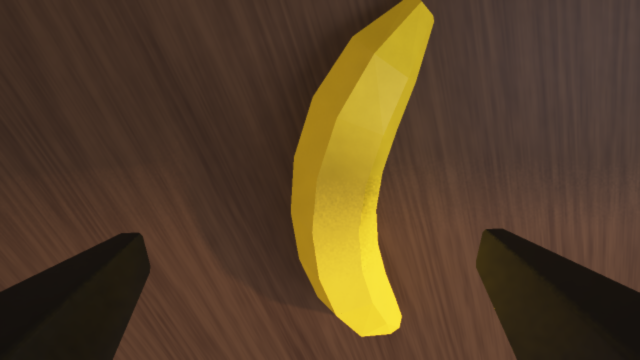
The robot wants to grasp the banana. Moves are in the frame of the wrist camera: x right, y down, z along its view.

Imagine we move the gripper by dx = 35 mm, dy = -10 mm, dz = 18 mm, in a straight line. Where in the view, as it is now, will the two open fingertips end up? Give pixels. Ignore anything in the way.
(276, 211) and (560, 208)

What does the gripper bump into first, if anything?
Nothing
